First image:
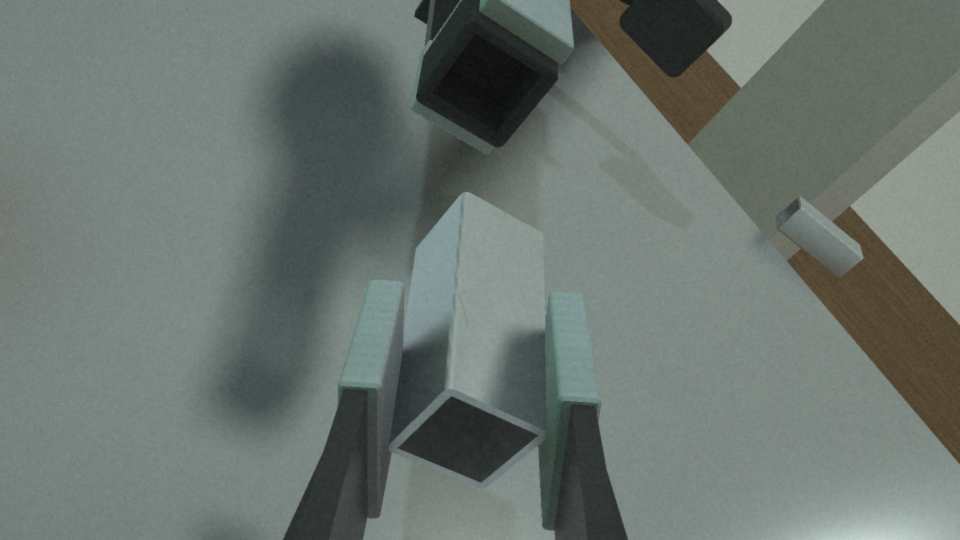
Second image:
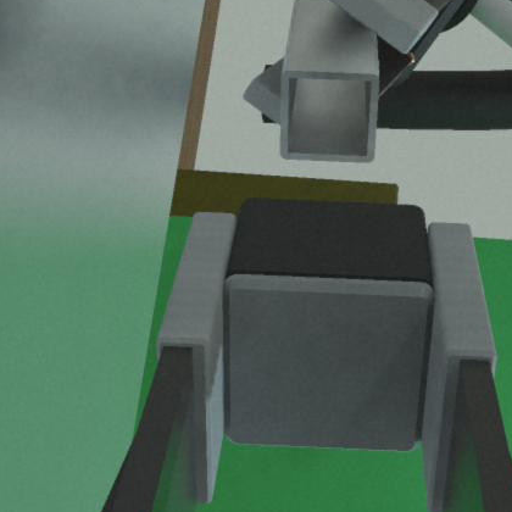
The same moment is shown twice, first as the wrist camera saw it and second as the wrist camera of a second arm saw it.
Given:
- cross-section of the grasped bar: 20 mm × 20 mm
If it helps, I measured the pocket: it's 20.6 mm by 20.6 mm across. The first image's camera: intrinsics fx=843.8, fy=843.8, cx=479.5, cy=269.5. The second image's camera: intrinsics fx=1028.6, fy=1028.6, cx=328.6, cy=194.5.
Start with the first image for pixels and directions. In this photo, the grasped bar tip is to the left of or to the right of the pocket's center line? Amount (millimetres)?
Right, 0.5 mm
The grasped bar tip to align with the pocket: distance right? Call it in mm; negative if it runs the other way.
-0.5
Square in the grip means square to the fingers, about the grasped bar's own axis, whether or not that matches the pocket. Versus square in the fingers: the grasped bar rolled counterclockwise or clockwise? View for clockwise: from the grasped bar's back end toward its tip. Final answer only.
Clockwise
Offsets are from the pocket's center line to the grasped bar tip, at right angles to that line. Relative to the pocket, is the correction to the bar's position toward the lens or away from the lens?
Toward the lens
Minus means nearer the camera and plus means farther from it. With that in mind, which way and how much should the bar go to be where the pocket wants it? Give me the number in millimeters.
-2.2 mm
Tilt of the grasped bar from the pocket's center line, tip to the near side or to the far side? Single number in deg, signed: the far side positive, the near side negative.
0
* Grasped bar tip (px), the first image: (478, 243)
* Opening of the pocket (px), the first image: (486, 88)
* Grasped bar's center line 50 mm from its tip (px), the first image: (467, 439)
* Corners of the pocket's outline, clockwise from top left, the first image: (474, 36), (541, 79), (496, 135), (431, 96)
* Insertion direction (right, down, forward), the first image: [0.04, -0.67, 0.74]
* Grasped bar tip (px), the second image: (328, 117)
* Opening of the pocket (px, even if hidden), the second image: (329, 278)
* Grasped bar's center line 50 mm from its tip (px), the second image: (333, 38)
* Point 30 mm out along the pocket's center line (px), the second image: (333, 190)
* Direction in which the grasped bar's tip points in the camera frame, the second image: [-0.02, 0.46, -0.89]
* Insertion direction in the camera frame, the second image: [-0.02, 0.46, -0.89]
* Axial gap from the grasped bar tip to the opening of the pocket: 59.9 mm
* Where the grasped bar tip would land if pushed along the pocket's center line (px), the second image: (319, 269)
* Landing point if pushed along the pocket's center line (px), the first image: (487, 95)
